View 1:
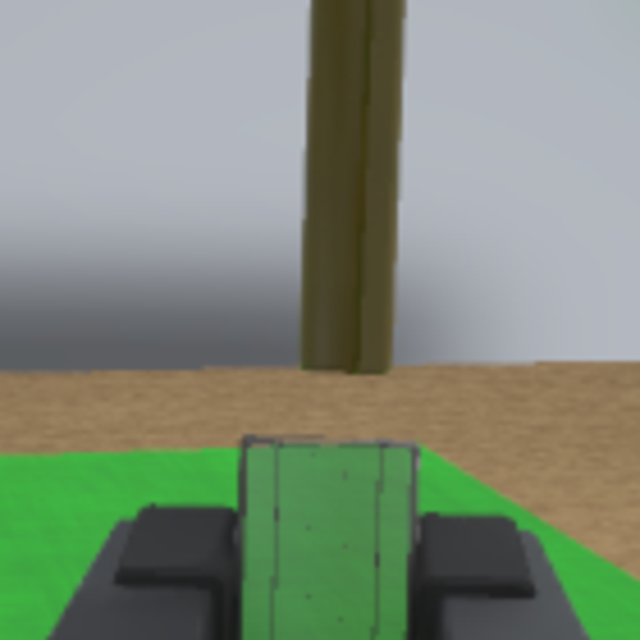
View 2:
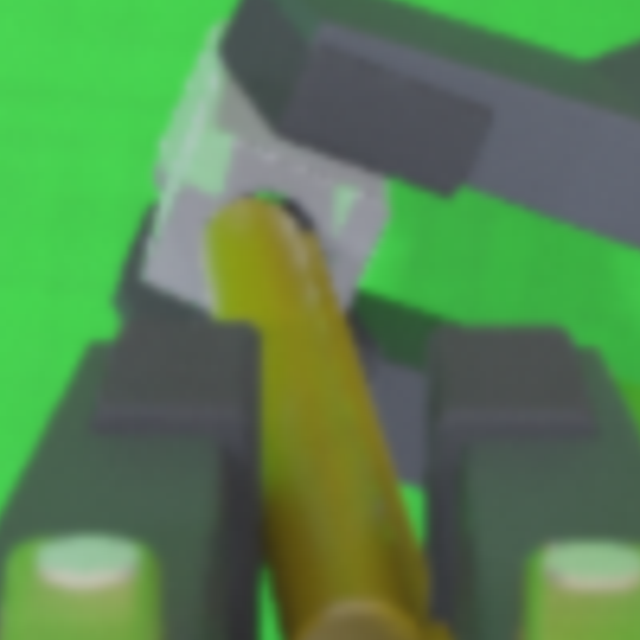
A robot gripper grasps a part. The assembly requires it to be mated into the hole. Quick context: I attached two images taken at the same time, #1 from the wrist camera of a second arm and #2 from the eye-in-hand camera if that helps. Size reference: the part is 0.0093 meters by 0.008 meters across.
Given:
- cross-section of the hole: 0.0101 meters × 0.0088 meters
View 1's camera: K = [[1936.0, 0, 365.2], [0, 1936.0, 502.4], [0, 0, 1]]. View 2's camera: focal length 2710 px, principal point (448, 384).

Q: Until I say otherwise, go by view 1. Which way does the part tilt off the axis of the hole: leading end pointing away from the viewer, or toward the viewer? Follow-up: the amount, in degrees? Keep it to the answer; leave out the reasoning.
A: Away, 7 degrees

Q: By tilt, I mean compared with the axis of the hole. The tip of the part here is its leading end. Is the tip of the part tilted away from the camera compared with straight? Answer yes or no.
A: yes

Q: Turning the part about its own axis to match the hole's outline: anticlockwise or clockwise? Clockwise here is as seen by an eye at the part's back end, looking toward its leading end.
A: Clockwise

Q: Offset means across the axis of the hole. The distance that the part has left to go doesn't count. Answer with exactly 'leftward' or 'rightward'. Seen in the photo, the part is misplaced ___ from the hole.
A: rightward

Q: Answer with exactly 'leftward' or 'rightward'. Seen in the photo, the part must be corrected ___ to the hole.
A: leftward
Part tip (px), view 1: (345, 371)
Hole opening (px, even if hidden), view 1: (329, 442)
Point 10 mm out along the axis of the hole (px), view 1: (333, 323)
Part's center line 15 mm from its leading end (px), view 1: (351, 193)
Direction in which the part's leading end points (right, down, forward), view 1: [-0.04, 0.99, 0.11]
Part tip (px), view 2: (249, 244)
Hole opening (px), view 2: (265, 245)
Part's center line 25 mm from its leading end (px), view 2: (276, 348)
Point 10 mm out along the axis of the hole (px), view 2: (261, 277)
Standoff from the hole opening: 6.1 mm
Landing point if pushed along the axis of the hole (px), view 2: (252, 225)
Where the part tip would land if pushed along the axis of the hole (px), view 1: (342, 443)
